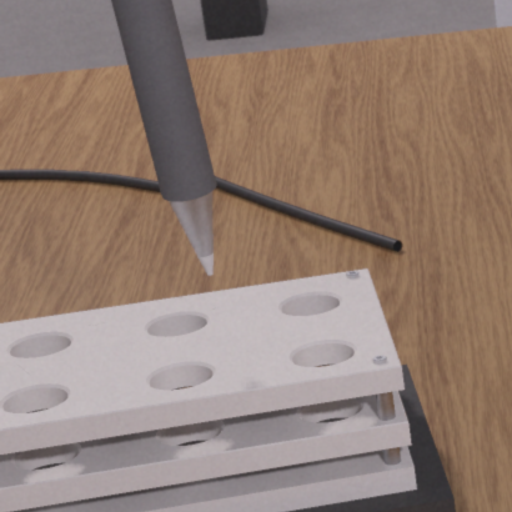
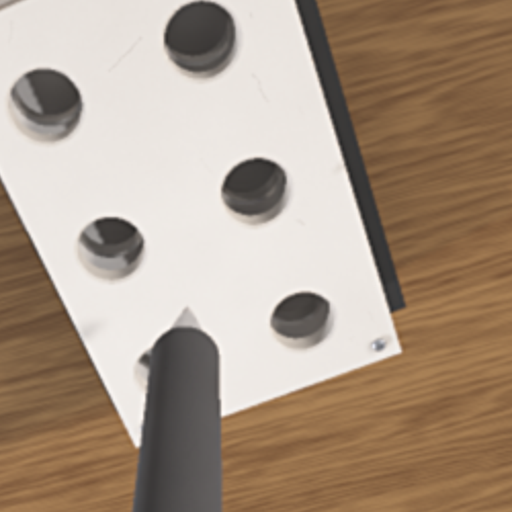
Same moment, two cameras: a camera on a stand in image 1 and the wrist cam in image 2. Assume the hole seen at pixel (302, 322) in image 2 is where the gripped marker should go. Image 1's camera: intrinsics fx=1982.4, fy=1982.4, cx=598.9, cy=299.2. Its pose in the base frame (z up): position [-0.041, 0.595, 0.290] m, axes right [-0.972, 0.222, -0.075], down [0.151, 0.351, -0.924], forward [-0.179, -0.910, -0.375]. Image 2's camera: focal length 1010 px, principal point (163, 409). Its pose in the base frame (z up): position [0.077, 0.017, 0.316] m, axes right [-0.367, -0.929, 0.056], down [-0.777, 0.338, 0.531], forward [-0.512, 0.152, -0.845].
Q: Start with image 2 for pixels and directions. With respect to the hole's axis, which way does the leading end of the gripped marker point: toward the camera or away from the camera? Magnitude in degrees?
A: Away, 4.1°

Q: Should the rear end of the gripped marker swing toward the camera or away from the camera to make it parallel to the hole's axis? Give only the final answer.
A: Away

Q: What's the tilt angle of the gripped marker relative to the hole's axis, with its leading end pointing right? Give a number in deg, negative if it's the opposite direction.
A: 4.5

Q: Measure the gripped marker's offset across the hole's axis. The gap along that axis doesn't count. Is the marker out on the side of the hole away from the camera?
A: No

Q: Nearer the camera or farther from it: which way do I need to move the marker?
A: Farther from it.
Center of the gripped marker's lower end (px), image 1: (210, 274)
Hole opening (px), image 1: (310, 303)
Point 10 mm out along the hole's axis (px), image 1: (306, 273)
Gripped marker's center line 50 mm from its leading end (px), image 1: (170, 116)
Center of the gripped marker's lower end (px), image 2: (187, 309)
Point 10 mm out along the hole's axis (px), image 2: (309, 339)
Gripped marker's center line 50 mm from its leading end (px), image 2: (182, 407)
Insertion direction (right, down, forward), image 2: [-0.06, -0.53, 0.85]
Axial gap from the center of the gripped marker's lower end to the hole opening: 23.8 mm
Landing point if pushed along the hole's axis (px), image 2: (180, 270)
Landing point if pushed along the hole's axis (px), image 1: (222, 349)
